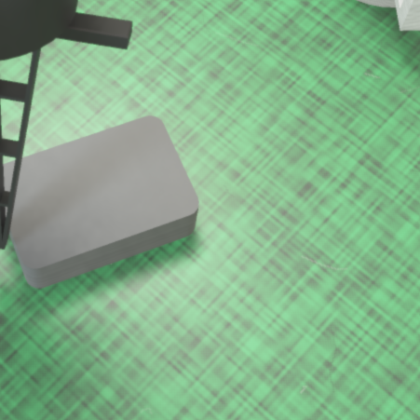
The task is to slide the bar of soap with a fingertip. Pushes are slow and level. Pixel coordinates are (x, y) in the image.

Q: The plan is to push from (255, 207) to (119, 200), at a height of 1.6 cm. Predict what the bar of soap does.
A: It slides along with almost no turn.
